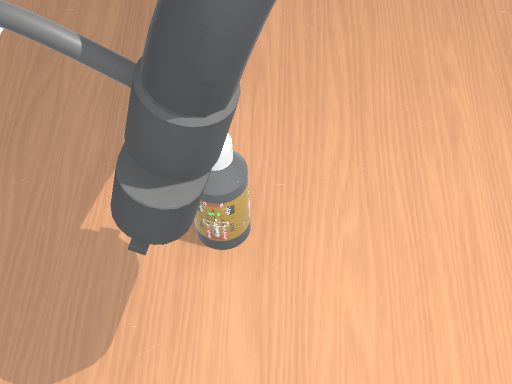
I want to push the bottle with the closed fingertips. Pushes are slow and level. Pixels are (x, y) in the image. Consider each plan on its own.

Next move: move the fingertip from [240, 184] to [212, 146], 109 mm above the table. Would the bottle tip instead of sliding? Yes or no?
Yes

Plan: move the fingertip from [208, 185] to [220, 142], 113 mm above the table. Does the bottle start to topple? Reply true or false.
true
